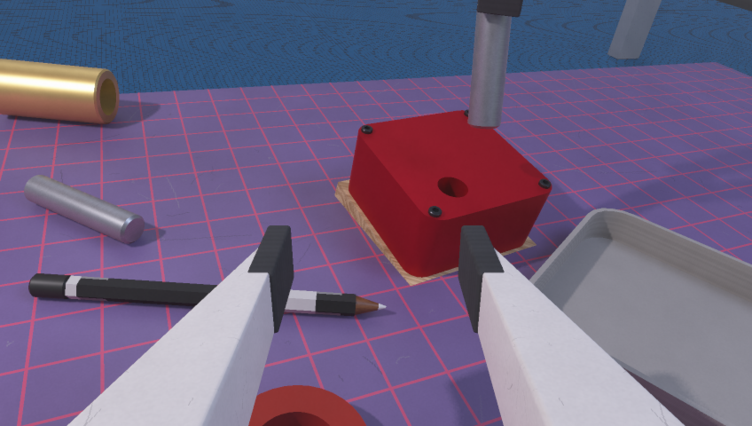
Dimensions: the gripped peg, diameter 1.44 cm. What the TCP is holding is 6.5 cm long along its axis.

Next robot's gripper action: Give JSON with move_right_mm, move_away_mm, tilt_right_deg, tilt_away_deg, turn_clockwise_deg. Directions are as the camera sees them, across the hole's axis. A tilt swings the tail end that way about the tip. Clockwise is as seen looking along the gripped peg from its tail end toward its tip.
{"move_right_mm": -4.1, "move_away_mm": -12.1, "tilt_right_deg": 14, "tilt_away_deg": -19, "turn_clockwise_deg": 0}

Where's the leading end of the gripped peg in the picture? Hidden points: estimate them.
(483, 126)

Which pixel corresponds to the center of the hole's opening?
(452, 186)

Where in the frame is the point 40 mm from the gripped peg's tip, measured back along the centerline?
(492, 31)

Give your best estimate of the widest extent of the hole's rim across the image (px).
32 px

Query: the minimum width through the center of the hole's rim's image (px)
19 px

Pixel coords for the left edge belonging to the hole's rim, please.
(437, 181)

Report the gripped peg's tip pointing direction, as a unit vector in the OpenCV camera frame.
[-0.02, 0.94, 0.33]

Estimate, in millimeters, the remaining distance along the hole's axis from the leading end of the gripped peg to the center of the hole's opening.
28.1 mm

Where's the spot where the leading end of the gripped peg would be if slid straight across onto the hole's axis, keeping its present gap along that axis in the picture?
(470, 136)

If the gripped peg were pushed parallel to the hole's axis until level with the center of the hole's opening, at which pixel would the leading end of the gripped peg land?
(466, 175)

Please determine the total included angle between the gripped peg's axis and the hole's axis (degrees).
24 deg
